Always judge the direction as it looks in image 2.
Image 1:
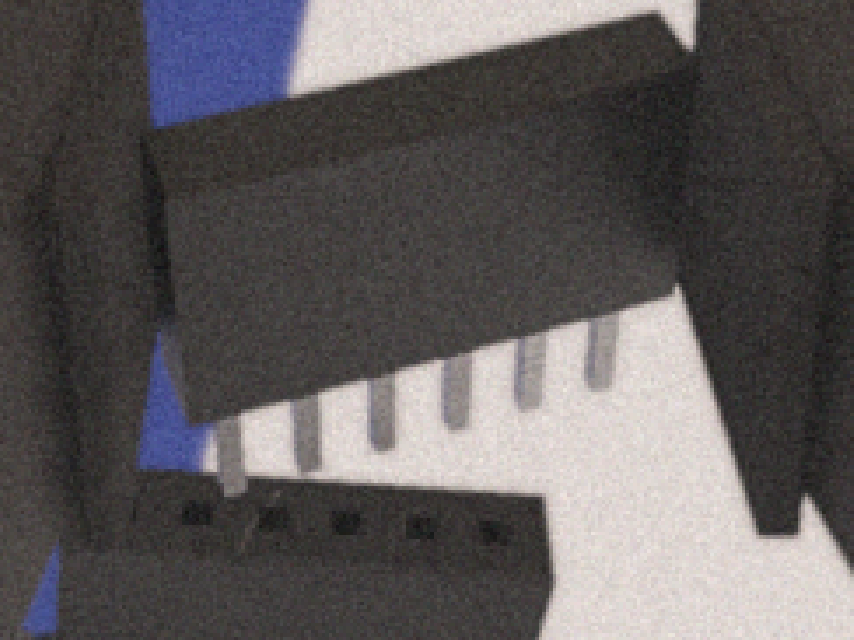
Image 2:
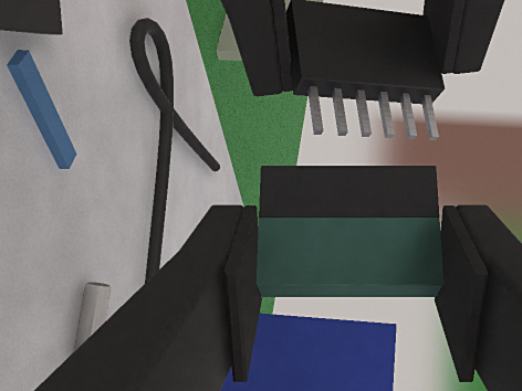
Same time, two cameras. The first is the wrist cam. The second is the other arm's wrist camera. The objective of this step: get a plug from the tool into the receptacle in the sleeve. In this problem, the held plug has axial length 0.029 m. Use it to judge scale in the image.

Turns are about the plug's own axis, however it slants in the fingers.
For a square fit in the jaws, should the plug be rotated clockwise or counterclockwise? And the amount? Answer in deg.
19 degrees counterclockwise
